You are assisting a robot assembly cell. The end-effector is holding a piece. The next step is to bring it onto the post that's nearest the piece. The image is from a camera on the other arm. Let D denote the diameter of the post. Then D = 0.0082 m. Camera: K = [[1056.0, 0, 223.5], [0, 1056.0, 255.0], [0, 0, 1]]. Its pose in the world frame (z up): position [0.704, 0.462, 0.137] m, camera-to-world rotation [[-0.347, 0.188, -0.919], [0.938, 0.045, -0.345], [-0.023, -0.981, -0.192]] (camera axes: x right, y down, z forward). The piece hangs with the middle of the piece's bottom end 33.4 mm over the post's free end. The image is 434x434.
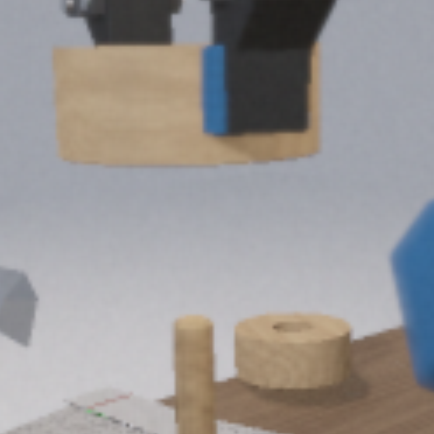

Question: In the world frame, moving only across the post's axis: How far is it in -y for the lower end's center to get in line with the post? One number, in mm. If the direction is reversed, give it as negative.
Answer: 2

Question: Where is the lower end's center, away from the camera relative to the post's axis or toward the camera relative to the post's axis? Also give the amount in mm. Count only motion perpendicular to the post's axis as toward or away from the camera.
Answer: Unclear from this view: somewhere between 10 mm toward and 2 mm away. A closer look or another angle would help.

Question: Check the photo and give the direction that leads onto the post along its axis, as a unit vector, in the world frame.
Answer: [0.00, 0.00, -1.00]

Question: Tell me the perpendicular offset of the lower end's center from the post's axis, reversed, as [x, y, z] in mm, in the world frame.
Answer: [-2.7, -1.5, 0.0]

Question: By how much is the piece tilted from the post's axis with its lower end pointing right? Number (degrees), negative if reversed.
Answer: 0

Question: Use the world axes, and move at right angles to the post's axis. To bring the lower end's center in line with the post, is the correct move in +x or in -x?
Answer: -x

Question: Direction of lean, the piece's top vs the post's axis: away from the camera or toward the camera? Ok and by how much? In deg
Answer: 0°

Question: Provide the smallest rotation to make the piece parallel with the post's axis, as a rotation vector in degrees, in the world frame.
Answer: [0, 0, 0]

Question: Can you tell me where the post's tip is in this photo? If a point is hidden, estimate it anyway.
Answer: (192, 318)

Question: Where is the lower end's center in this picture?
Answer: (190, 152)

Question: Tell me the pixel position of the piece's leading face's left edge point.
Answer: (59, 155)

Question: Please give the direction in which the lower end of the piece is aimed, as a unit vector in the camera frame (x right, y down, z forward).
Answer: [0.02, 0.98, 0.19]

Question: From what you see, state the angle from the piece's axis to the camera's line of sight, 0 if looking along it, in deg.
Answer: 85°

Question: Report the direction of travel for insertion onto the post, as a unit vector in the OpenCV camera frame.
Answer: [0.02, 0.98, 0.19]

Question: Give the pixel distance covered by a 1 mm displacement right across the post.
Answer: 5.0

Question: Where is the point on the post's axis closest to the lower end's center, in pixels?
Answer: (187, 151)

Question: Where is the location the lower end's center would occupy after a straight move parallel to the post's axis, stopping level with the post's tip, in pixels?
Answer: (195, 322)

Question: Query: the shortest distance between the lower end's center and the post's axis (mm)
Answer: 3 mm
